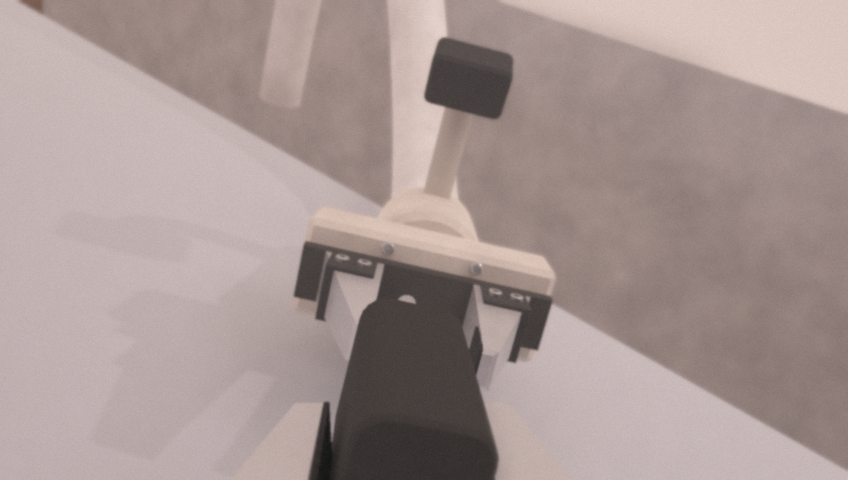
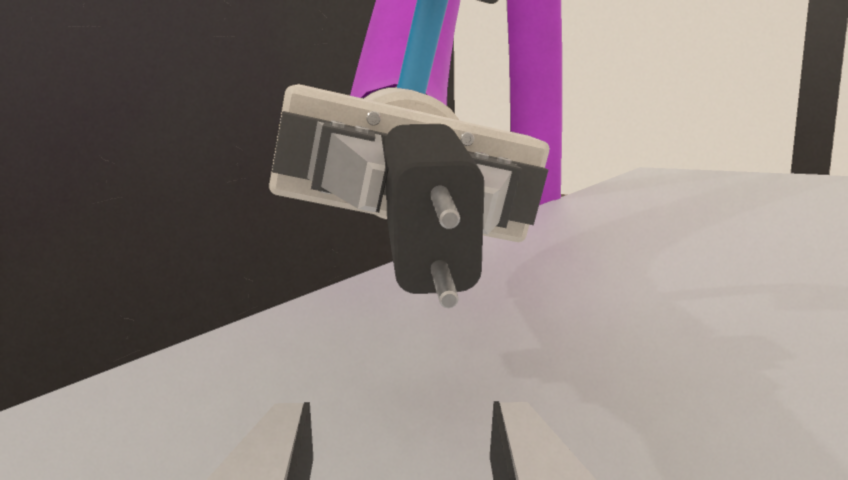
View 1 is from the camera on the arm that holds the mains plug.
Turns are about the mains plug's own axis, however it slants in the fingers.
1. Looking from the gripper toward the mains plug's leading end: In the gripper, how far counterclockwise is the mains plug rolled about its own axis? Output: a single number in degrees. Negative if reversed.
-14
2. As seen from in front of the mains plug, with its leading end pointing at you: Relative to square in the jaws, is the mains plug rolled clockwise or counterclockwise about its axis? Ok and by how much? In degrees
14° counterclockwise
